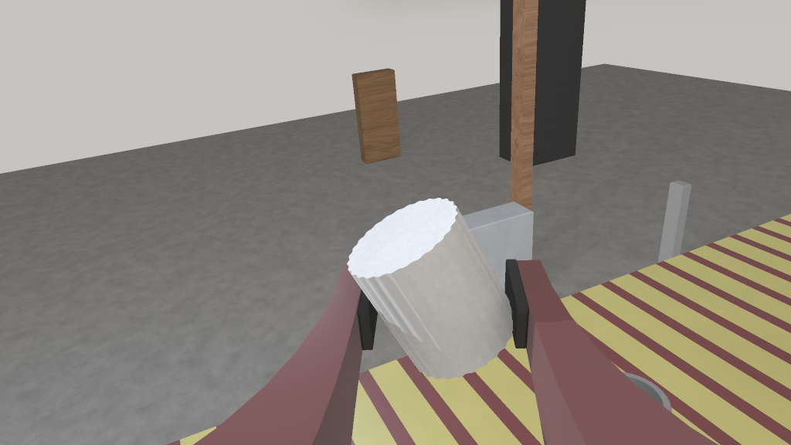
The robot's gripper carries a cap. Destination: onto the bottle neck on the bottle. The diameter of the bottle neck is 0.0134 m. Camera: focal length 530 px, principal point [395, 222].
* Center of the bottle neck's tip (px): [626, 398]
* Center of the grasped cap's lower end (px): [462, 333]
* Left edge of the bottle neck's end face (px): [583, 392]
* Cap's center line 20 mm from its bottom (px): [406, 244]
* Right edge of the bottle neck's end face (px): [671, 404]
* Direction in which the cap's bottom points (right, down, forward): [0.49, 0.78, 0.39]
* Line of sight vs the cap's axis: 53 deg
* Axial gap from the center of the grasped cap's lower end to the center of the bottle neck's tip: 9.0 mm
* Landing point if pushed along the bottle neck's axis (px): [463, 374]
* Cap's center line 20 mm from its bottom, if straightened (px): [459, 229]
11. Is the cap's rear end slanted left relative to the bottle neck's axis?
Yes
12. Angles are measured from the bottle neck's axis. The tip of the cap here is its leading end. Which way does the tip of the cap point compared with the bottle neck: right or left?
Right
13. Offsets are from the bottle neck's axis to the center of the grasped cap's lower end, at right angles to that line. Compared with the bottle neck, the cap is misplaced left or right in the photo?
Left
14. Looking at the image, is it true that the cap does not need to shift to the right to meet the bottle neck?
No
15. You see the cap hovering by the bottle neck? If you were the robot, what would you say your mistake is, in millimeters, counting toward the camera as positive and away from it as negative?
-0.6 mm
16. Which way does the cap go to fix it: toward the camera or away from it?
Toward the camera, 0.6 mm.
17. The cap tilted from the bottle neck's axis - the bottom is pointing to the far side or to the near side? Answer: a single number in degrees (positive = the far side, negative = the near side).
8
